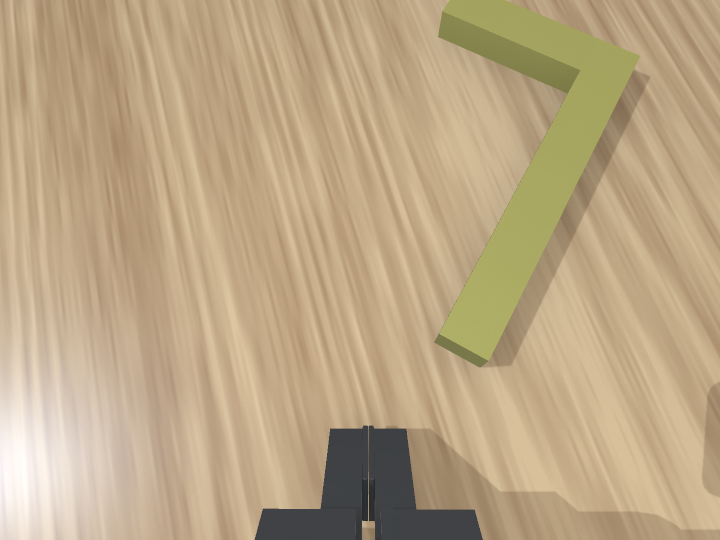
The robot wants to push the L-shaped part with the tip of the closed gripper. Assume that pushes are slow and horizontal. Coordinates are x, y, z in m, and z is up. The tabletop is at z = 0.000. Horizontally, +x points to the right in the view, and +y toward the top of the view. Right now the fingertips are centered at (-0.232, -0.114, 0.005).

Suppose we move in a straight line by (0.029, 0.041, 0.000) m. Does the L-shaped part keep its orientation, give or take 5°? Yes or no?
Yes
